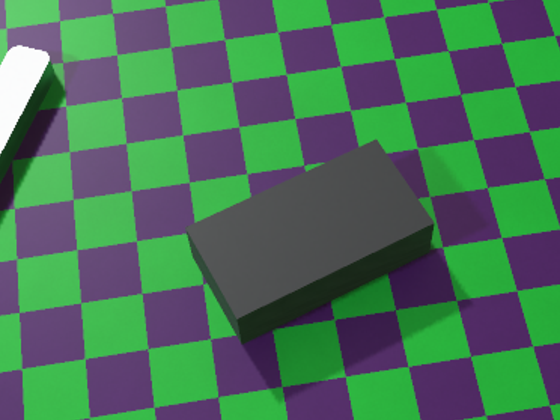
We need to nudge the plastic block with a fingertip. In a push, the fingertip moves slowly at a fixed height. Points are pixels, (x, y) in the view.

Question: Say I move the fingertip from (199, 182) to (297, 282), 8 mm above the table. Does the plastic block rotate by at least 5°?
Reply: Yes.
